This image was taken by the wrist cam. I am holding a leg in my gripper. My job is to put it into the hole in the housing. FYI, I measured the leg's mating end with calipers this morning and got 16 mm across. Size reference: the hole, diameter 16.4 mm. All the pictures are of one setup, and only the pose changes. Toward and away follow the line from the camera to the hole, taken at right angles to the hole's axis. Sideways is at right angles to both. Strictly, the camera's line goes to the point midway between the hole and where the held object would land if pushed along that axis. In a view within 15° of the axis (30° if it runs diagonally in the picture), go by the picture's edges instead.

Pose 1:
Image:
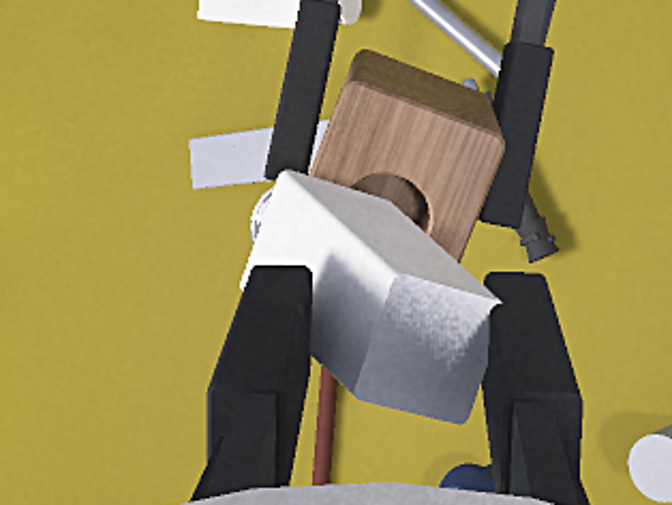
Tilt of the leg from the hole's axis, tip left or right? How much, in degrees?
left, 20°

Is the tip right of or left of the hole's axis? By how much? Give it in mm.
left, 17 mm

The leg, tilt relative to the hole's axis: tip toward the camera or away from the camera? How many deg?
away, 6°

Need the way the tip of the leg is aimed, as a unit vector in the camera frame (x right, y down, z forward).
[-0.34, -0.08, 0.94]

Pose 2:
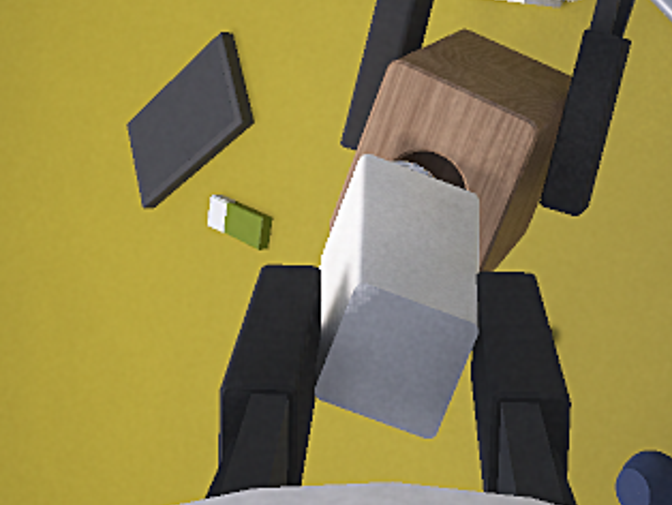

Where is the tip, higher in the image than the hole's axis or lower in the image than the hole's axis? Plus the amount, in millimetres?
higher, 4 mm

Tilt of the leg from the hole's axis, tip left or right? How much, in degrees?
left, 19°

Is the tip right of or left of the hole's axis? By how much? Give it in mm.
right, 3 mm

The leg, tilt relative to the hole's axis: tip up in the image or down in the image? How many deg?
up, 1°

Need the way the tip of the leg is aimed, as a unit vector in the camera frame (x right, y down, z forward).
[0.02, -0.15, 0.99]

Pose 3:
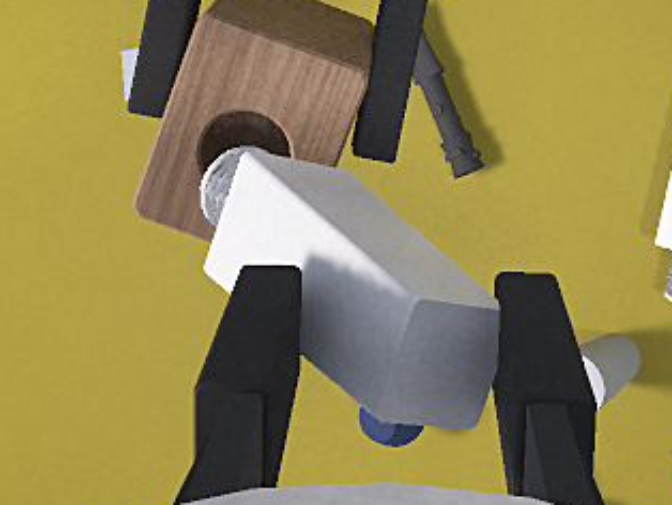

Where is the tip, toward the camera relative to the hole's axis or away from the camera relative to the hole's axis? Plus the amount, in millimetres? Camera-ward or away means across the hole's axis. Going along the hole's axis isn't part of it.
away, 2 mm

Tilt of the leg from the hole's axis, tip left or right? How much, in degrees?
left, 29°

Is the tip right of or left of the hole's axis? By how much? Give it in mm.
right, 1 mm

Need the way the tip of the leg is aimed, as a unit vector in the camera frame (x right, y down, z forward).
[-0.50, -0.22, 0.84]

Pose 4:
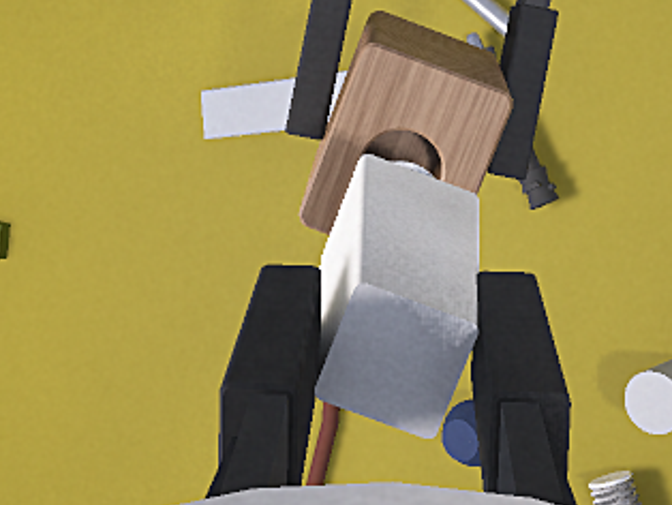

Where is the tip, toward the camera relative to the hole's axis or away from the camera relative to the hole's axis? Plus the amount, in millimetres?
toward, 2 mm

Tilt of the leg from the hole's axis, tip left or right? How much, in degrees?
0°

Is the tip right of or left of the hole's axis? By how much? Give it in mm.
0 mm

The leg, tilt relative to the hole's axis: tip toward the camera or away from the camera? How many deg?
0°

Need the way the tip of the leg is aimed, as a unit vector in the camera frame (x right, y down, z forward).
[0.02, -0.15, 0.99]

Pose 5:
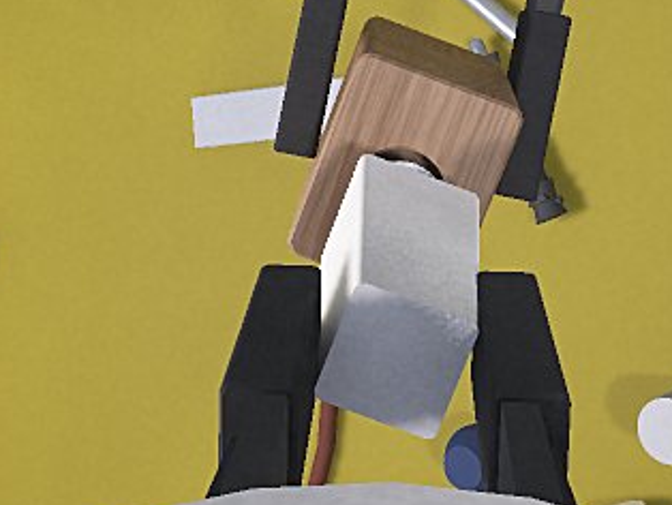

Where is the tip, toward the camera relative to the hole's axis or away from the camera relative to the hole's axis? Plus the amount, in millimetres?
0 mm

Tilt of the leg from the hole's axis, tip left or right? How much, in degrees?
0°

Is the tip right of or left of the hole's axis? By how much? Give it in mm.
0 mm

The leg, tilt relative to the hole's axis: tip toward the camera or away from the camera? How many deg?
0°

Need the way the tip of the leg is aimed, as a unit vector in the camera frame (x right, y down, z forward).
[0.02, -0.15, 0.99]

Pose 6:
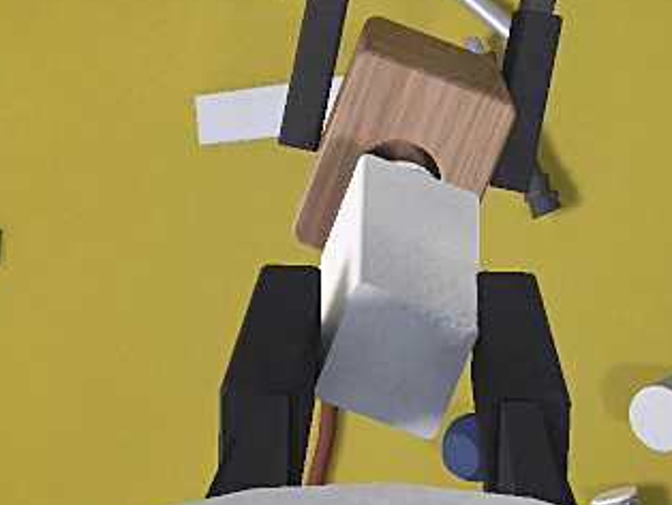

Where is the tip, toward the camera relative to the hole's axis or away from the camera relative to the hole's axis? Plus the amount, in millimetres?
toward, 2 mm

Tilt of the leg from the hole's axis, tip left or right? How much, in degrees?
0°

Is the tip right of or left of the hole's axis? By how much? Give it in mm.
0 mm

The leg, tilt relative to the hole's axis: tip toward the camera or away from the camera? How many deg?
0°

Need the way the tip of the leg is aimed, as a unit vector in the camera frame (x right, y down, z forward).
[0.02, -0.15, 0.99]

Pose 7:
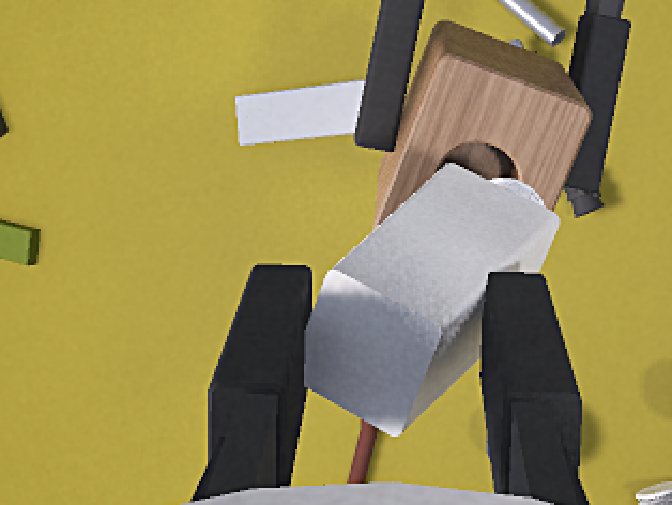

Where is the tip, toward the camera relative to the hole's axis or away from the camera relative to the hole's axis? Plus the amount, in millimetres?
toward, 1 mm

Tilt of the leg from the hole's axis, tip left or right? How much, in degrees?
right, 19°

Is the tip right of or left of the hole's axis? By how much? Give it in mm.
right, 4 mm

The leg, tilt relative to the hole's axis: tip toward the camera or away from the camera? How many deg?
away, 7°

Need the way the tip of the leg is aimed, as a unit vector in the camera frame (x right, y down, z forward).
[0.36, -0.10, 0.93]

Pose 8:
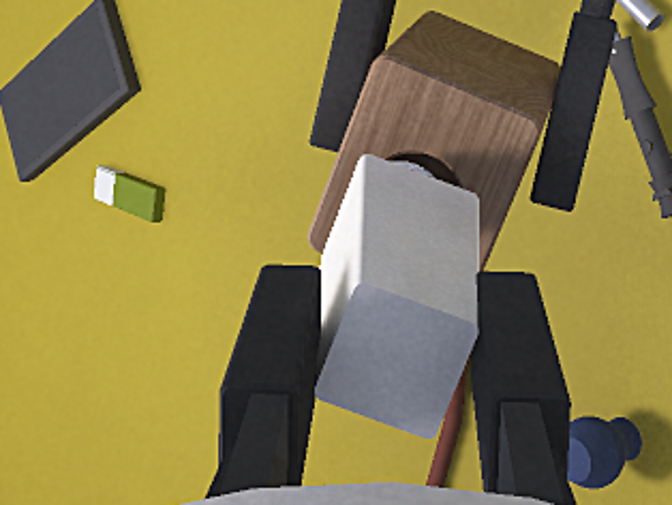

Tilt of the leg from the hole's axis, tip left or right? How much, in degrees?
left, 12°

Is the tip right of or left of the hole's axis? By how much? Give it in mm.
left, 2 mm

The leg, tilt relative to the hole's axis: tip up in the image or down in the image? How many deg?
down, 2°

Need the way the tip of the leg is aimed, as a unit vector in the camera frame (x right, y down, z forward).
[0.02, -0.15, 0.99]
